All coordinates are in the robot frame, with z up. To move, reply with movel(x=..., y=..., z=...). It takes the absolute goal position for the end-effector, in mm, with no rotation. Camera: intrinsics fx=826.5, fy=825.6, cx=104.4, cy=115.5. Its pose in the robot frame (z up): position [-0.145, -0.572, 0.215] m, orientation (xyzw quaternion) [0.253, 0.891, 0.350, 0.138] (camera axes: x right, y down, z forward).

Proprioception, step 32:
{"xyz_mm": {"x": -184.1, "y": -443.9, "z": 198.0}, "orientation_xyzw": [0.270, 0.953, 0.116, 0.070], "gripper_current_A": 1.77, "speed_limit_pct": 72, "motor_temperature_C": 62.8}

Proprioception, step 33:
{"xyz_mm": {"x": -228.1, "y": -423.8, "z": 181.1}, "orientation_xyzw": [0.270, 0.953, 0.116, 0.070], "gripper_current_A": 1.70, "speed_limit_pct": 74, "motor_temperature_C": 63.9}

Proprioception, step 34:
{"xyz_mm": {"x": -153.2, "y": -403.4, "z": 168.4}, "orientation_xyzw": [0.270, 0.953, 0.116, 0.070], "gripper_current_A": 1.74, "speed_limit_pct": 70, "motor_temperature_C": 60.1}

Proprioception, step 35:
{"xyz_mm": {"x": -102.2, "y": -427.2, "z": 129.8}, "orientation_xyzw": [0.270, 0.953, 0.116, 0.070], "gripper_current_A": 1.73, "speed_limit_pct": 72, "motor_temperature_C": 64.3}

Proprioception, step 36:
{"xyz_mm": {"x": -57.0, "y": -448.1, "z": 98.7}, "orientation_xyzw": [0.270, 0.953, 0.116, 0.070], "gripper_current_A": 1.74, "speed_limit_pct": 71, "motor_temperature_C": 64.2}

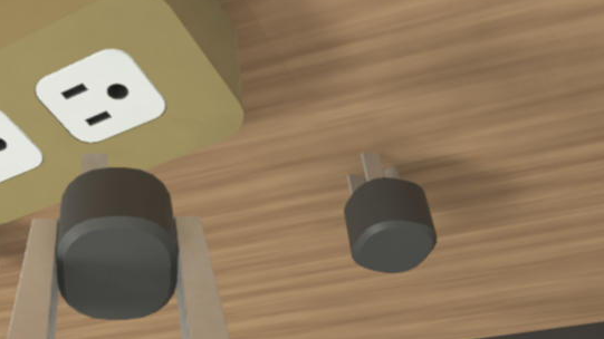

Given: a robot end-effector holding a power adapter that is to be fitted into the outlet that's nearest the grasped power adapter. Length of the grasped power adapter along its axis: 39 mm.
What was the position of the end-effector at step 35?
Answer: {"x": -102.2, "y": -427.2, "z": 129.8}

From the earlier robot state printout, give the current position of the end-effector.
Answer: {"x": -57.0, "y": -448.1, "z": 98.7}
